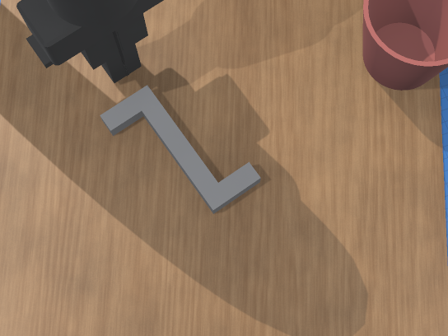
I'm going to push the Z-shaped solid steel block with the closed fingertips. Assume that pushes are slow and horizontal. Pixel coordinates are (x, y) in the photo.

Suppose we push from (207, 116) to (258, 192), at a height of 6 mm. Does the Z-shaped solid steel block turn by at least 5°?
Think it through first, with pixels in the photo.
In the photo, it goes mostly down.
The center of mass is at (180, 148).
The push's line passes right of the center of mass.
Pushing down, right of the center of mass, turns it clockwise.
Answer: Yes
